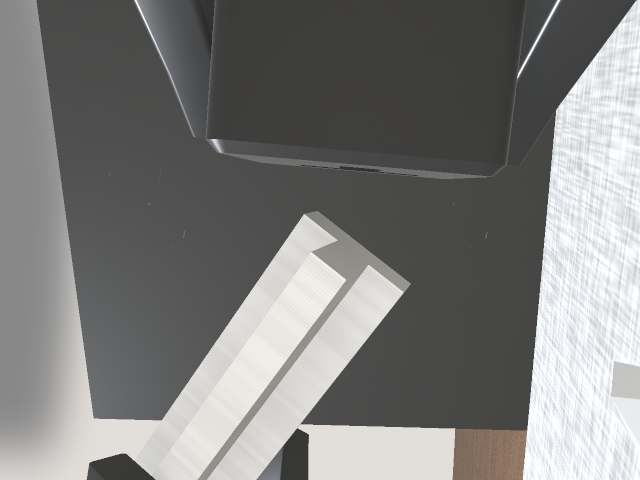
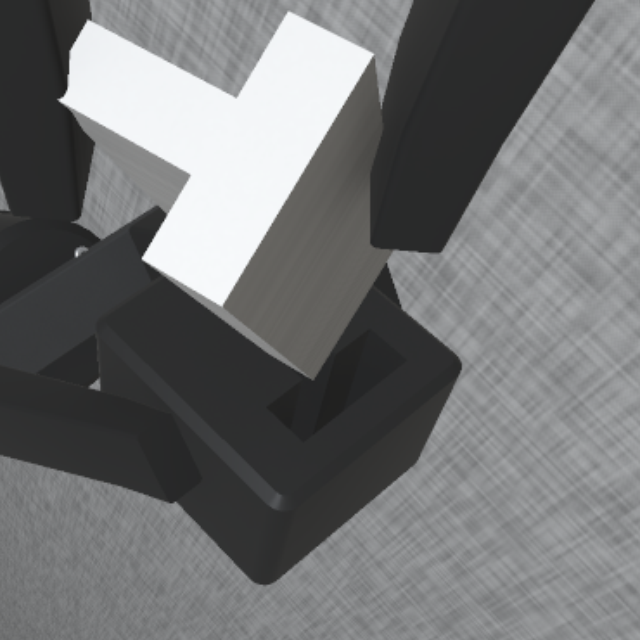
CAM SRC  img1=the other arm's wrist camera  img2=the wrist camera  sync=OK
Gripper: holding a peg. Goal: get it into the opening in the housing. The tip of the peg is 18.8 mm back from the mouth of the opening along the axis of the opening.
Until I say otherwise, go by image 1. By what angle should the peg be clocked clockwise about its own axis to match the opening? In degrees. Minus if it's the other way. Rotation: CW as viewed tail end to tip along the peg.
14
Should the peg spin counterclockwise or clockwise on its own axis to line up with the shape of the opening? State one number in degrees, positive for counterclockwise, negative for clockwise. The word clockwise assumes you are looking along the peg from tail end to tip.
-14
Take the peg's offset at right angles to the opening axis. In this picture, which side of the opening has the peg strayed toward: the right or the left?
It has strayed toward the left.
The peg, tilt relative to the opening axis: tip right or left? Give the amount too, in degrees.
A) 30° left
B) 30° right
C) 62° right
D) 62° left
B
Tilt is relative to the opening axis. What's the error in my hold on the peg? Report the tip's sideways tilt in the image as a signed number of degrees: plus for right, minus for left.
30°
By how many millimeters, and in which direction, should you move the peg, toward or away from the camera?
6.9 mm away from the camera
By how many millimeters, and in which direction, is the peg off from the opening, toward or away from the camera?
6.9 mm toward the camera
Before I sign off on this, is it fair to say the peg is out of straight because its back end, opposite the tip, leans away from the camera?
Yes
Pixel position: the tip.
(347, 255)
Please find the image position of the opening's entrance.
(359, 169)
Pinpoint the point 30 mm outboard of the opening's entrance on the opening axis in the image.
(347, 299)
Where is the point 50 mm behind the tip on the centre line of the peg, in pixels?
(230, 415)
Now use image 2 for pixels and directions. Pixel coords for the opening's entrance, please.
(304, 353)
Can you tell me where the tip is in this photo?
(288, 274)
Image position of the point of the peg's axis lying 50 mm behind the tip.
(239, 205)
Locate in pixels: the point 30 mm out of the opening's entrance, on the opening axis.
(327, 254)
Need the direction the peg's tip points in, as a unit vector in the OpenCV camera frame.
[0.25, 0.05, 0.97]
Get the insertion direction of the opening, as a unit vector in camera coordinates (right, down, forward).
[-0.01, 0.51, 0.86]
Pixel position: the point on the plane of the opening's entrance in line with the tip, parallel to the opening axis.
(276, 333)
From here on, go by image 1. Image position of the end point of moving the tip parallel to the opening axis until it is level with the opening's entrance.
(356, 168)
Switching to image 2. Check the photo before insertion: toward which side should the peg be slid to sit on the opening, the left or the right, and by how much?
The right, 6.1 mm
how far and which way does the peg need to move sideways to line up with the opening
6.1 mm right
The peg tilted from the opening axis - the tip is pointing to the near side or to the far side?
far side
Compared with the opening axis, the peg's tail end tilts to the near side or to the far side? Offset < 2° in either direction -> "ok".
near side
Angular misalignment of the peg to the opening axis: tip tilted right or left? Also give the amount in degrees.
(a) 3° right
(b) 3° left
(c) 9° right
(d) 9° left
c
